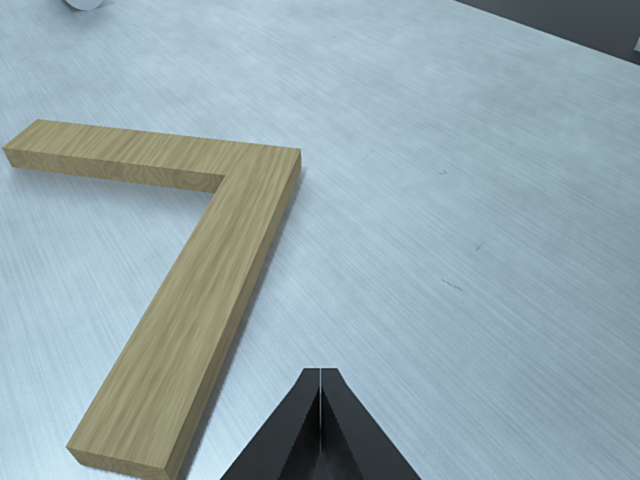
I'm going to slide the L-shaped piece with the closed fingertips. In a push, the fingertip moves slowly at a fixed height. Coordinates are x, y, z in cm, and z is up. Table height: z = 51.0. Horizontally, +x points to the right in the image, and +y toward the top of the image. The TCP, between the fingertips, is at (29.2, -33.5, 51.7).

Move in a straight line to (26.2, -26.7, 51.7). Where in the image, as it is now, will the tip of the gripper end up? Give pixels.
(245, 240)

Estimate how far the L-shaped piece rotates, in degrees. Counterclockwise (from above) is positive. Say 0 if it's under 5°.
0

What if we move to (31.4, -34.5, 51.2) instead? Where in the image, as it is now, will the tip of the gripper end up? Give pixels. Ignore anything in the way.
(396, 438)

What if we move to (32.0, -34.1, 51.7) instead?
(416, 417)

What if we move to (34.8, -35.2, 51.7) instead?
(525, 452)
